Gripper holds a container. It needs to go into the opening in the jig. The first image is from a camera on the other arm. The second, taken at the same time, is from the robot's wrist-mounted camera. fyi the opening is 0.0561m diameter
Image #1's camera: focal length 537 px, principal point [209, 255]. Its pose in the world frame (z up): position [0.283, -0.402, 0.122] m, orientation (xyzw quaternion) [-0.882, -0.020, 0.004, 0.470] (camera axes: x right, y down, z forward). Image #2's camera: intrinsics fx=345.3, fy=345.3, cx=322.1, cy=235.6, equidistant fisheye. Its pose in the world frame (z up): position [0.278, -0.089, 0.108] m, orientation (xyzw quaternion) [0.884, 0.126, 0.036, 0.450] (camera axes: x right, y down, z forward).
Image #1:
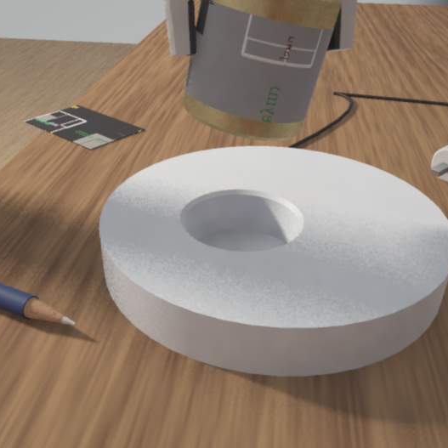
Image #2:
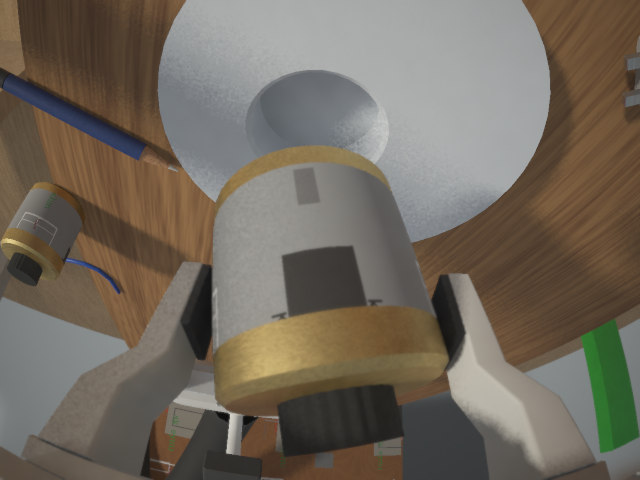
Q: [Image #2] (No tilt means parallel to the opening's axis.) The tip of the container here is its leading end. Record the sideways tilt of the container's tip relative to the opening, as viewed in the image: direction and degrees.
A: Left, 12°
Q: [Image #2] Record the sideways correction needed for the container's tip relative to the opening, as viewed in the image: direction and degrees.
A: Right, 12°
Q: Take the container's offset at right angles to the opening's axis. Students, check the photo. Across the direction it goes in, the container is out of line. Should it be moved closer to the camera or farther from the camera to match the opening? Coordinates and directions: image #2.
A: Farther
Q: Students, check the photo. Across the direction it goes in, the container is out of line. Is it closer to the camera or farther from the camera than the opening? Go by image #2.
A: Closer
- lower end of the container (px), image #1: [240, 118]
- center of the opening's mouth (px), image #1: [241, 217]
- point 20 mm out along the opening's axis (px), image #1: [243, 180]
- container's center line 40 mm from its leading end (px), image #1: [264, 23]
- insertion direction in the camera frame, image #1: [-0.01, 0.83, 0.56]
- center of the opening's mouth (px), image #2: [316, 134]
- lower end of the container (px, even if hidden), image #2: [303, 210]
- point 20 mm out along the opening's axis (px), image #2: [313, 165]
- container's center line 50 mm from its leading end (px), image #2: [330, 372]
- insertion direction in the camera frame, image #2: [0.05, -0.80, 0.59]
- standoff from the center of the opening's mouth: 47.5 mm
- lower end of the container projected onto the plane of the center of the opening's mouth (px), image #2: [314, 121]
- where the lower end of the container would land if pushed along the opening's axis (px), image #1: [236, 211]
